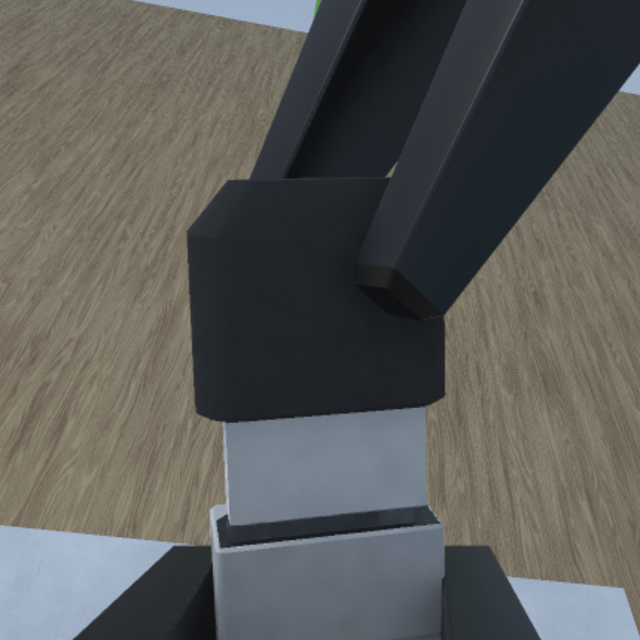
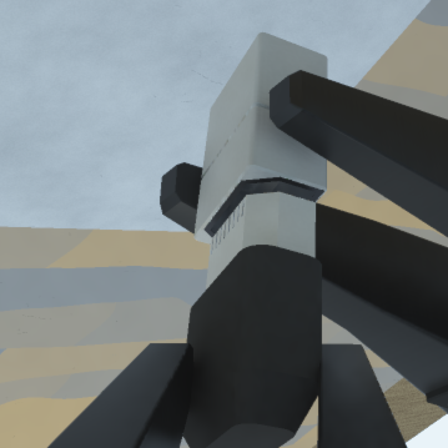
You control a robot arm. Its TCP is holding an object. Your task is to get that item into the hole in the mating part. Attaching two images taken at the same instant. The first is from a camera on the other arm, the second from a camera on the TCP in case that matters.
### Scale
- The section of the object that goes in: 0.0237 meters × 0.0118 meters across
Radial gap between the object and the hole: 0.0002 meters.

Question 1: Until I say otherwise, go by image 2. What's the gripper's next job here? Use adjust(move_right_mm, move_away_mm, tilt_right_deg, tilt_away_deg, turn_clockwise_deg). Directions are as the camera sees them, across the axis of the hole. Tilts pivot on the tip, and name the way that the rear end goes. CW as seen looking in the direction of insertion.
adjust(-0.1, -0.1, 0, 0, 0)
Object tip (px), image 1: x=323, y=500
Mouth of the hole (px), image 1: x=323, y=514
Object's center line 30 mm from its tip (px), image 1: x=316, y=261
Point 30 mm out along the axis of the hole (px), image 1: x=316, y=277
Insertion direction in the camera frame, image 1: [0.02, 0.99, 0.13]
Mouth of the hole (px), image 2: x=257, y=216
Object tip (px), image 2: x=257, y=225
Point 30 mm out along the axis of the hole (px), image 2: x=246, y=371
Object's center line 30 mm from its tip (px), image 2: x=247, y=383
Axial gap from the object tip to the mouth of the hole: 1.9 mm
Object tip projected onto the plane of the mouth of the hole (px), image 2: x=258, y=216
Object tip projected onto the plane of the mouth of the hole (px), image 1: x=323, y=514
